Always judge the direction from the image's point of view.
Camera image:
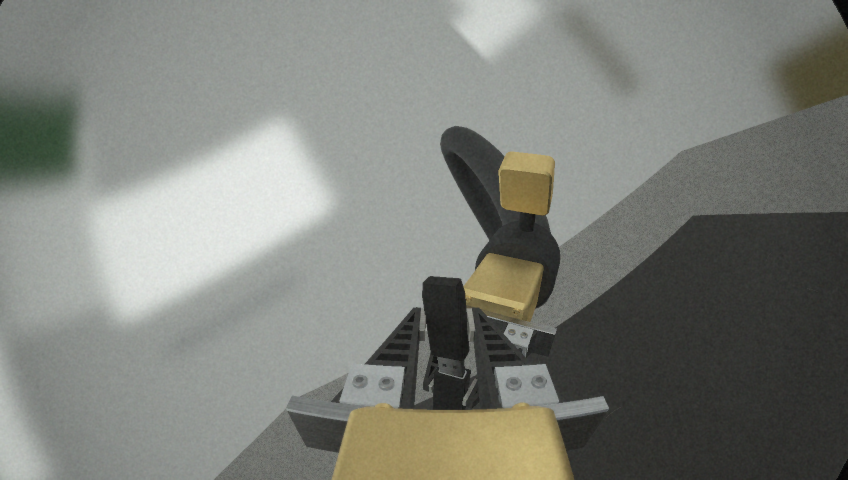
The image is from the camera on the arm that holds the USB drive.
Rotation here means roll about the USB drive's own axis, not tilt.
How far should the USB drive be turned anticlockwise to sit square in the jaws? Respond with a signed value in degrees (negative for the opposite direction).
24.2
